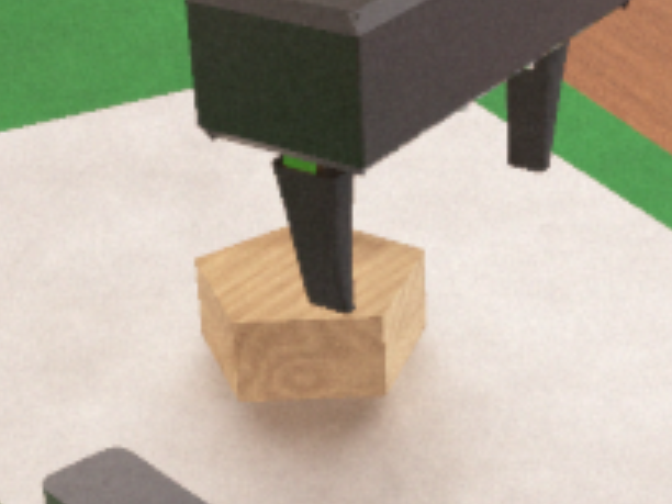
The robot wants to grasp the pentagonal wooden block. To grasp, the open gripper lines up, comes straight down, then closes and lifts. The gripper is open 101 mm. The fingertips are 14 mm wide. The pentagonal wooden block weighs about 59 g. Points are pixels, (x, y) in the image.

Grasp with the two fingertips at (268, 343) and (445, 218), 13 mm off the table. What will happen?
A finger hits the pentagonal wooden block on the way in.
